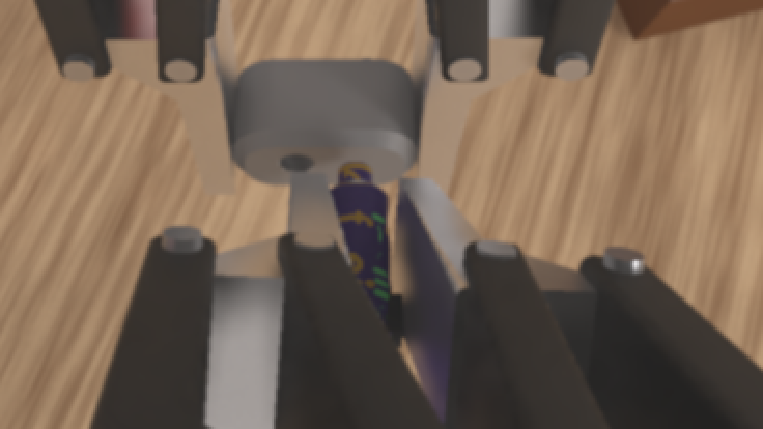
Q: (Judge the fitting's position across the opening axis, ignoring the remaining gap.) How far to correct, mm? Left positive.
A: 9.5 mm
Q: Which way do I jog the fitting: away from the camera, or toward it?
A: away
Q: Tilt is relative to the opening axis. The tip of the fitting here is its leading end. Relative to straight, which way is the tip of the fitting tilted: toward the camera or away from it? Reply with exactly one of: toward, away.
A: away
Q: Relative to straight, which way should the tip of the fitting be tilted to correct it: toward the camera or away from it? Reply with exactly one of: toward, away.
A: toward
